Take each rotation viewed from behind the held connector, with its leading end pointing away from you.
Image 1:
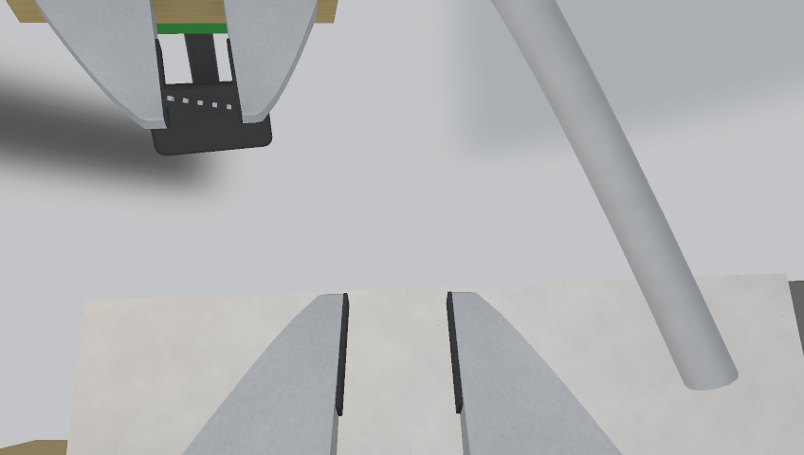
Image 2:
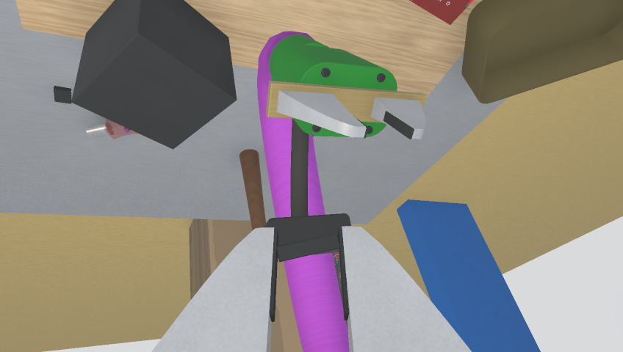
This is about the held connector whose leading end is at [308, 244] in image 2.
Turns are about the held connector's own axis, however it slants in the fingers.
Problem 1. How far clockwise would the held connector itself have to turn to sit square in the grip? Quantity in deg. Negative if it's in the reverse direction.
11.7
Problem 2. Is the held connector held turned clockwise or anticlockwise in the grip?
Anticlockwise
